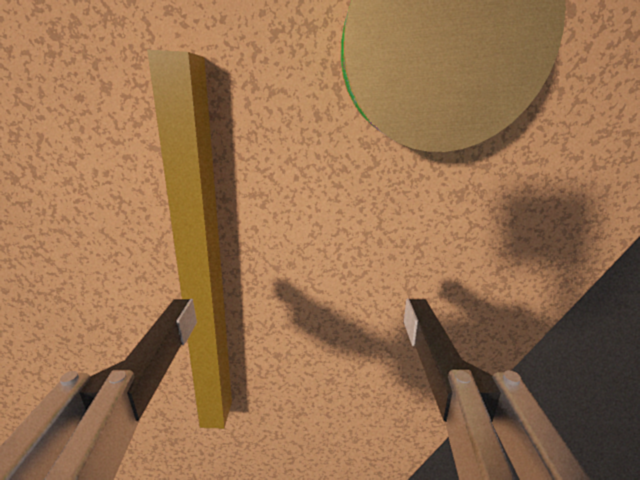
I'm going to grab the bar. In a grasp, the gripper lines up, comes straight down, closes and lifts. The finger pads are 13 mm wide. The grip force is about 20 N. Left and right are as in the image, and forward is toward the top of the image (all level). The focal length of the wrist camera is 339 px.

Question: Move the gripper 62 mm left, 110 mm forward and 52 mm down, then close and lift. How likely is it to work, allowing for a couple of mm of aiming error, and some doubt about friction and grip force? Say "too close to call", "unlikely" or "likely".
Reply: too close to call
